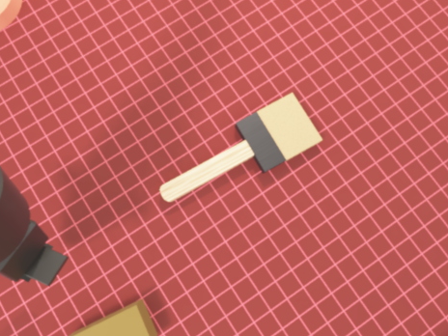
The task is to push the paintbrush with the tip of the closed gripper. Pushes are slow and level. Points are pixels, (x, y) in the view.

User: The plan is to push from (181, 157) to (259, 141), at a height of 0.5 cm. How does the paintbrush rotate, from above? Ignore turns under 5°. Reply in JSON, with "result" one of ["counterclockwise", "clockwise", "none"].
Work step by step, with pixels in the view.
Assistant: In the view, it goes mostly right.
The center of mass is at (253, 146).
The push's line passes through the center of mass.
Pushing right, through the center of mass, slides it with almost no turn.
Answer: {"result": "none"}
